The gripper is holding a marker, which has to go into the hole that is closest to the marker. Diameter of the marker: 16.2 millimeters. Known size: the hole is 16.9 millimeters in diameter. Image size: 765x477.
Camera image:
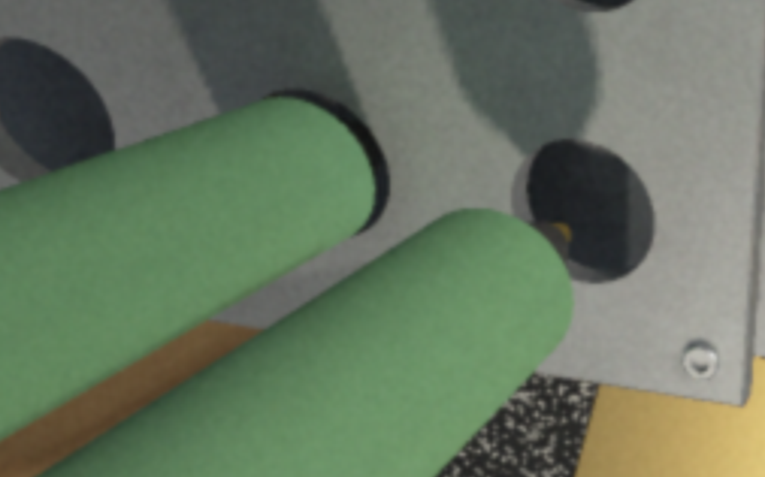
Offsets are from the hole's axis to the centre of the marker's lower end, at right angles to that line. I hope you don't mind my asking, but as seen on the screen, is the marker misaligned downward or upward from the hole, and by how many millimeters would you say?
Downward, 1.0 mm
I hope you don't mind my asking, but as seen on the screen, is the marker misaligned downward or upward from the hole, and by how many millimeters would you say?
Downward, 1.0 mm
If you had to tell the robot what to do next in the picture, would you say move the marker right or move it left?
I'd say move it right.
